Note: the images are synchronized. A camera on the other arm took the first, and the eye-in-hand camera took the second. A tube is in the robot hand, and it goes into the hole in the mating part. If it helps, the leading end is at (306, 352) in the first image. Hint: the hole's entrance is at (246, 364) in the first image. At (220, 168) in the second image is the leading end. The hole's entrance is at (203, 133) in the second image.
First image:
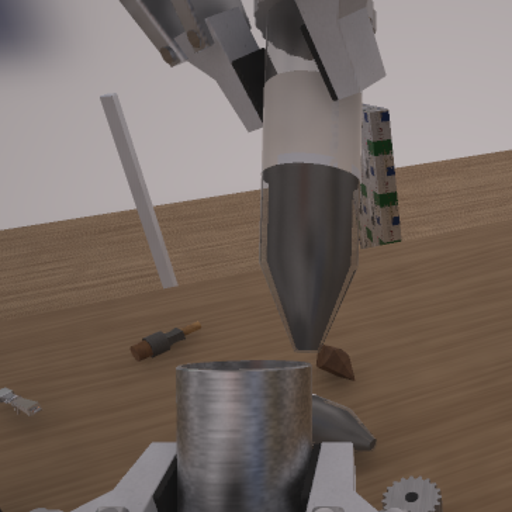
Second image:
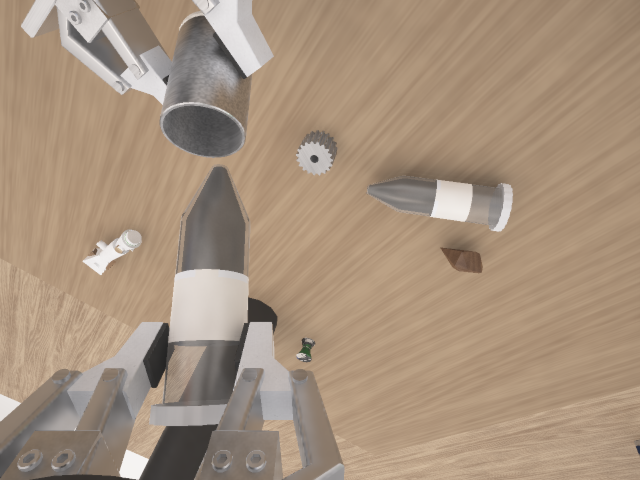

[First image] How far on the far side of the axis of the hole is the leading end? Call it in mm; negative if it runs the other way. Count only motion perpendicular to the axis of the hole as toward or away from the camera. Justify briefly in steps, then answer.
The first image: leading end at (306, 352), hole at (246, 364)
The second image: leading end at (220, 168), hole at (203, 133)
Let g be the gap along the axis, d the offset away from the first image's camera, and s the offset to the right in the first image
s ≈ 15.7 mm
In the first image it looks 2.9 mm out along the axis: 1.0 g + 0.07 d = 2.9
In the second image it looks 8.9 mm across the axis (right is positive): 0.96 d - 0.28 s = 8.9
Solving: g = 1.9 mm, d = 13.8 mm
So: 13.8
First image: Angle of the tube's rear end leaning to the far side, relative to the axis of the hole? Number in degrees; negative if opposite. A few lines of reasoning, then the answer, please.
If it were straight, the tube would be seen about 87° from end-on
It's seen about 91° from end-on
Its rear end leans 91 - 87 = 4° to the far side, so its leading end points to the near side
So: 4
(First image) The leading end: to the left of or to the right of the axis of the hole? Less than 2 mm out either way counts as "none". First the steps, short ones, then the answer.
Leading end at (306, 352), hole at (246, 364)
Gap along the axis ≈ 2.0 mm
Pushed straight in, it lands at (306, 359)
Its miss has a component of 60.4 px right
Scale that way ≈ 3.86 px/mm
Offset = 60.4 / 3.86 = 15.6 mm
So: Right
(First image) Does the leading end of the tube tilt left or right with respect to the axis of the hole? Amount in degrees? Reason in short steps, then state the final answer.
Leading end at (306, 352)
50 mm back along its center line: (311, 179)
If it were straight, that would be at (305, 175)
The difference has a component of 6.6 px right
At about 3.59 px/mm, that's 6.6 / 3.59 = 1.8 mm
Its rear end leans asin(1.8 / 50) = 2° that way, so its leading end points left
So: Left, 2°
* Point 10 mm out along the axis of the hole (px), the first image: (245, 324)
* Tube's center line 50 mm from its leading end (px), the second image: (212, 279)
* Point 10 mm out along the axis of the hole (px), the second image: (200, 154)
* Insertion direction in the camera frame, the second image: [0.00, -0.92, 0.40]
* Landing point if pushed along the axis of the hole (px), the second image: (220, 164)
